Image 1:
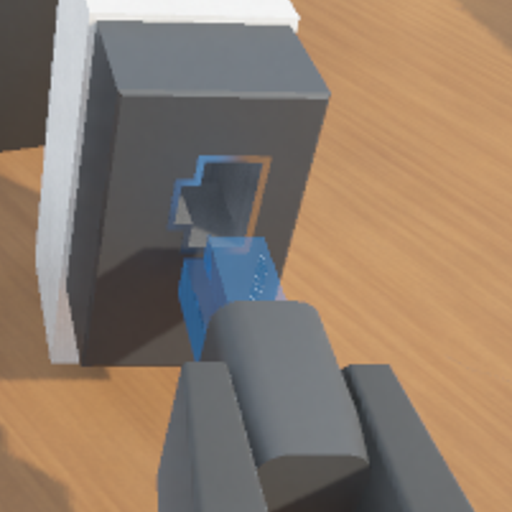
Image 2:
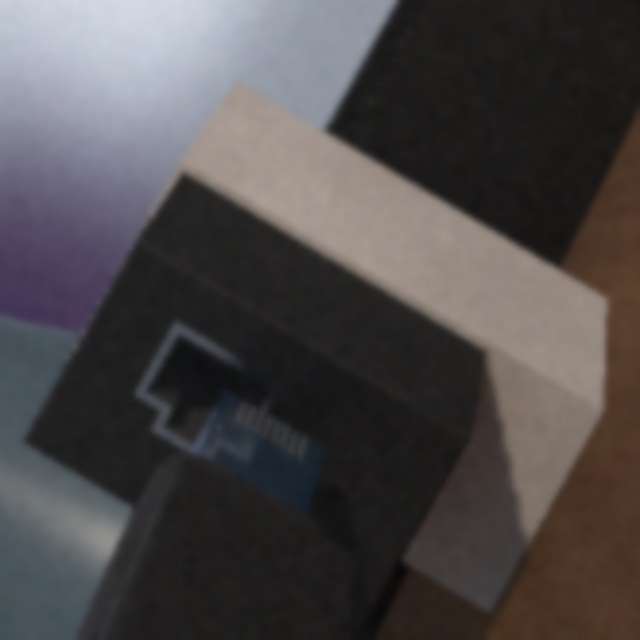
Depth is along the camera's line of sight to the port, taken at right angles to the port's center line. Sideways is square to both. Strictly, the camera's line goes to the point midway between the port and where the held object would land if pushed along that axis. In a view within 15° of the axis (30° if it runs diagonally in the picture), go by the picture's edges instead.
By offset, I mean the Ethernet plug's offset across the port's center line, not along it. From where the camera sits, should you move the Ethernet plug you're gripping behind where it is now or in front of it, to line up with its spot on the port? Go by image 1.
In front

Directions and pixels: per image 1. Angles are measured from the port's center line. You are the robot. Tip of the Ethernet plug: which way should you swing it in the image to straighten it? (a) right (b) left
b

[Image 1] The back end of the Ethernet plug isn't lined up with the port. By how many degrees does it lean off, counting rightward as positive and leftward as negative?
-1.8°

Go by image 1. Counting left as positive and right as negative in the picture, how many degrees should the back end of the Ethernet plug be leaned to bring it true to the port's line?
-1.8°

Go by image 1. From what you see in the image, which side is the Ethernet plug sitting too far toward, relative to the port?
The left
